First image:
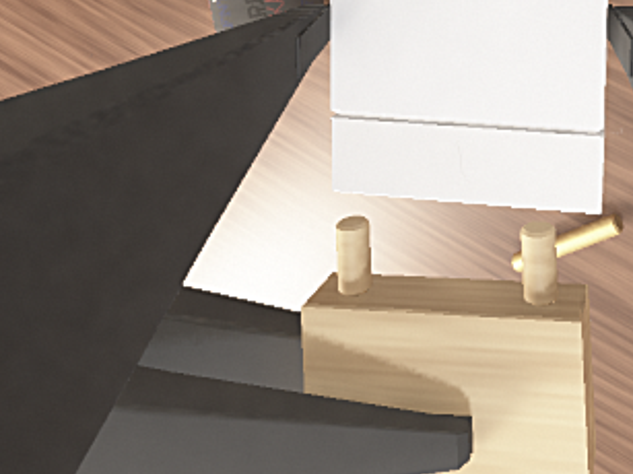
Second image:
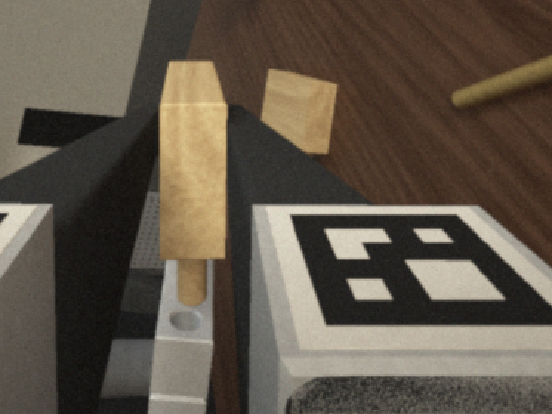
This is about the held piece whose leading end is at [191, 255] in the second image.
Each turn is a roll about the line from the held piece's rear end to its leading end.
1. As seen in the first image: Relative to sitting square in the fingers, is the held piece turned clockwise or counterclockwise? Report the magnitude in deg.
3° clockwise

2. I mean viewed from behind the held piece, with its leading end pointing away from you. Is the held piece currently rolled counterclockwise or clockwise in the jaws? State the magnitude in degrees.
3° counterclockwise

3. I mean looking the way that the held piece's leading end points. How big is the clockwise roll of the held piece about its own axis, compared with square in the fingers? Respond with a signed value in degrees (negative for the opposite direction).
-3

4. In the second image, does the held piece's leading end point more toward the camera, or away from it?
away
